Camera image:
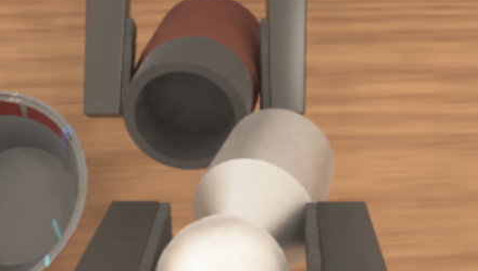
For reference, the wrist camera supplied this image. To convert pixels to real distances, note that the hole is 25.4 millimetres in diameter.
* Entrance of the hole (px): (184,117)
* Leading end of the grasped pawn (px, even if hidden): (280,158)
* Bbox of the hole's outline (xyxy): [133, 71, 235, 160]
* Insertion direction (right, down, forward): [0.07, -0.35, 0.93]
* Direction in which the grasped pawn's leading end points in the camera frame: [0.24, -0.25, 0.94]
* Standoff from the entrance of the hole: 11.2 mm
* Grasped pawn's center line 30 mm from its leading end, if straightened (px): (271,254)

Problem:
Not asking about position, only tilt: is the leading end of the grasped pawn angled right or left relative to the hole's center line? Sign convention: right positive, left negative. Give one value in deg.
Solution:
11

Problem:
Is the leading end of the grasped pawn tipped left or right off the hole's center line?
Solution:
Right

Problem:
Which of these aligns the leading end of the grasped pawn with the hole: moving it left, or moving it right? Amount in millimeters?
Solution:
Left, 24.3 mm

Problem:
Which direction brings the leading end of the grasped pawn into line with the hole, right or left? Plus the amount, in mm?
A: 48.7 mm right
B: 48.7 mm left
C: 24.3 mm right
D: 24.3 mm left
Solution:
D

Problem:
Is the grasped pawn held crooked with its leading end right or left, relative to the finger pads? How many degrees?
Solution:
Right, 12°
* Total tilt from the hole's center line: 11°
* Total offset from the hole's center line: 24.4 mm
